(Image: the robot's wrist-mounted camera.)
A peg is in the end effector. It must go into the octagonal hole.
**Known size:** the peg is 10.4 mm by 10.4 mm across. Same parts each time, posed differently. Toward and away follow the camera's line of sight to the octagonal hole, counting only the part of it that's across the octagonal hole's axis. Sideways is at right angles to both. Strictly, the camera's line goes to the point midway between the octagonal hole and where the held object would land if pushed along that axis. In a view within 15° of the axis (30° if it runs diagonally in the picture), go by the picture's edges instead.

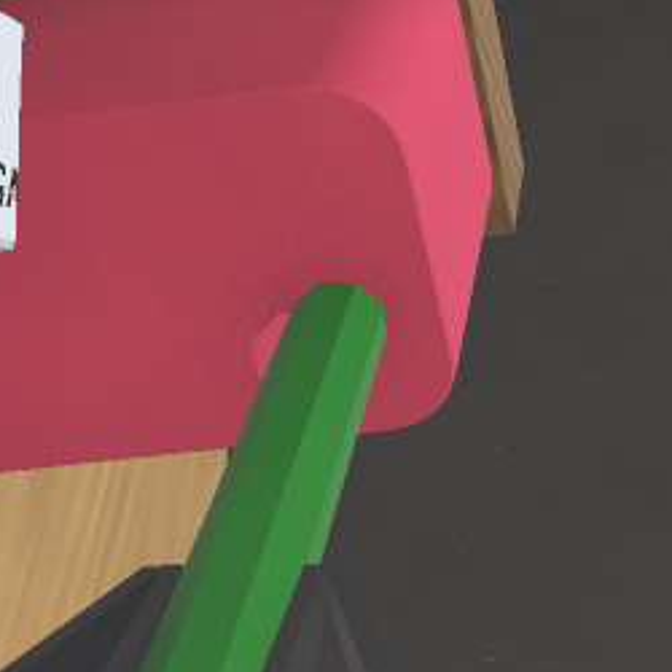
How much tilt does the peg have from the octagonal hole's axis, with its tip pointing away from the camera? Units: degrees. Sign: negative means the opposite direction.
0

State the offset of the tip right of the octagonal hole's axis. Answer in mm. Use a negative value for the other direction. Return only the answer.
2.4

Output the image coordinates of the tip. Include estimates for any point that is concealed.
[341, 317]

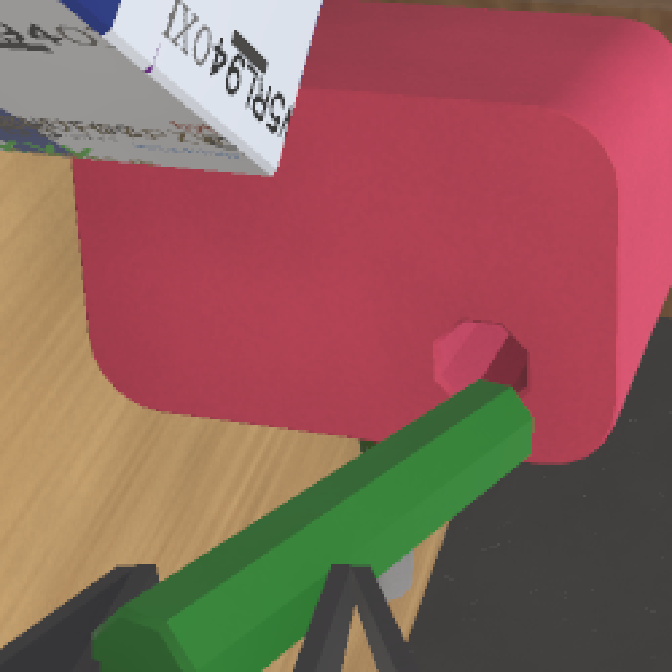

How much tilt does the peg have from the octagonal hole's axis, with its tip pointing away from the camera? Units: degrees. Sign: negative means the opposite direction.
2

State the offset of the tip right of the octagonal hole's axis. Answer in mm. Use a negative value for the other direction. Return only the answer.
5.0

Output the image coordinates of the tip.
[495, 424]

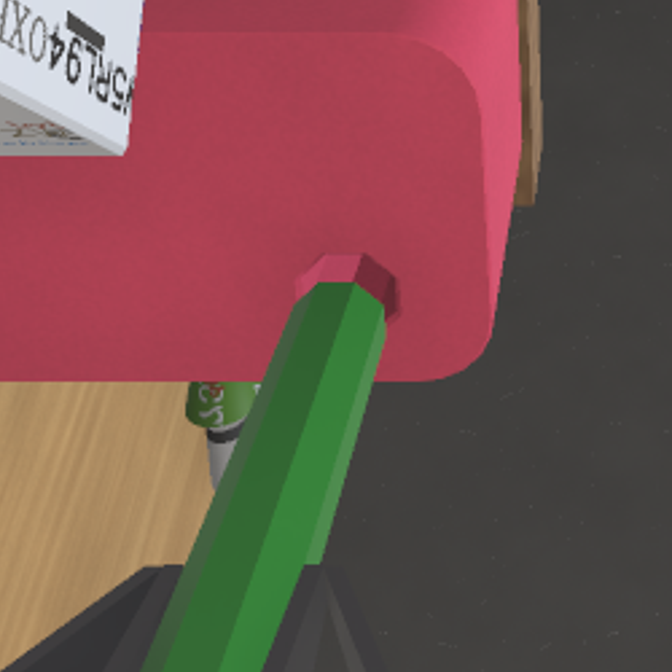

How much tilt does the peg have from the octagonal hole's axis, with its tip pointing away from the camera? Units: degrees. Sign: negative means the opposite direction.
0

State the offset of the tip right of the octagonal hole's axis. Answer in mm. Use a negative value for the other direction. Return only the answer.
0.0

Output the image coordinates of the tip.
[341, 317]
